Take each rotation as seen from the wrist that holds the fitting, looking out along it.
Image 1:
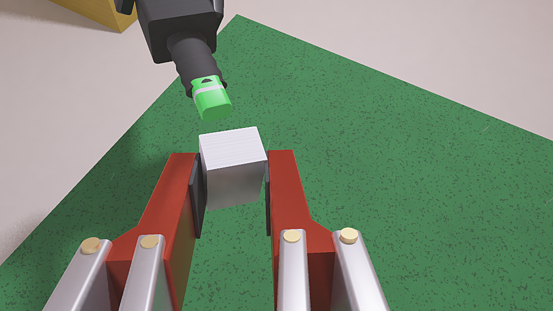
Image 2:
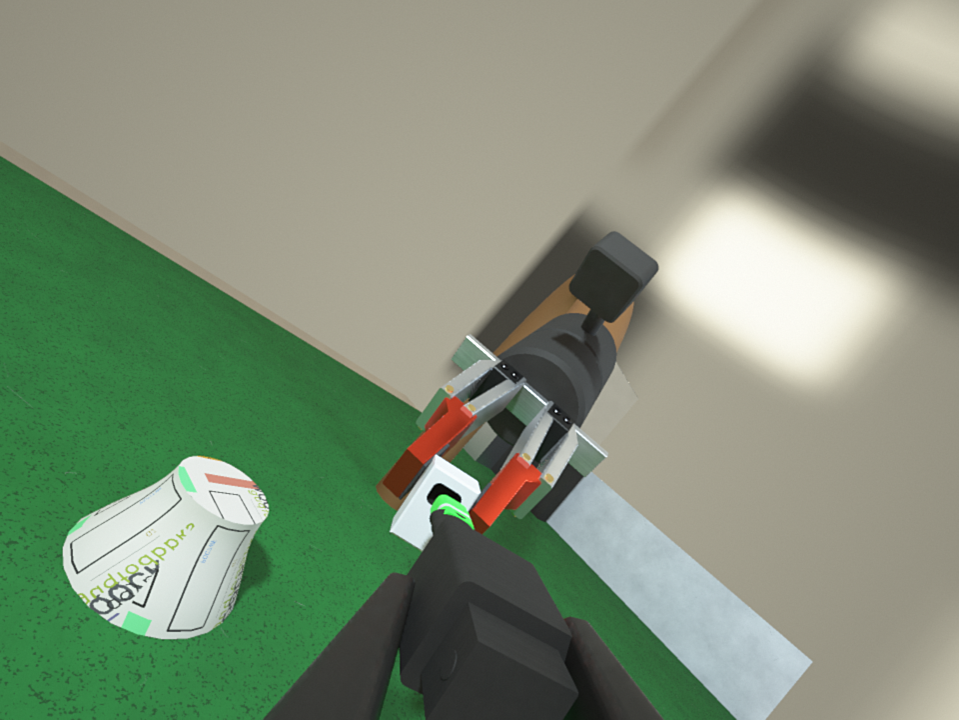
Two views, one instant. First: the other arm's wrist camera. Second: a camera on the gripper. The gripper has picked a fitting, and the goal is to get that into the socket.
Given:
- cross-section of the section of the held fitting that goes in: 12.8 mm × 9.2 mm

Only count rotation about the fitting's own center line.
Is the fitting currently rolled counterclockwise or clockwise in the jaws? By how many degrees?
Clockwise, 20°
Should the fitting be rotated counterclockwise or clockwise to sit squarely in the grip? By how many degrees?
Counterclockwise, 20°
